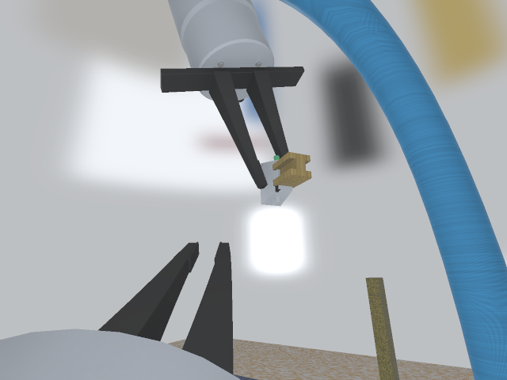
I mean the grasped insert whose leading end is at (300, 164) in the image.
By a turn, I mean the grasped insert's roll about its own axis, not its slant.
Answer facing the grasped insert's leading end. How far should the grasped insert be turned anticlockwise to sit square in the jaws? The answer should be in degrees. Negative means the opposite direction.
16
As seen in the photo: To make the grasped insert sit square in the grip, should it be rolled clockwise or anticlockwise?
Anticlockwise
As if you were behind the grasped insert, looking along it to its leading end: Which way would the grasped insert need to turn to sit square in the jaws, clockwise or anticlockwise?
Clockwise
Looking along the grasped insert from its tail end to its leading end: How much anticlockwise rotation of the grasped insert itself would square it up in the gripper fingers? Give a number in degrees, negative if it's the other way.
-16
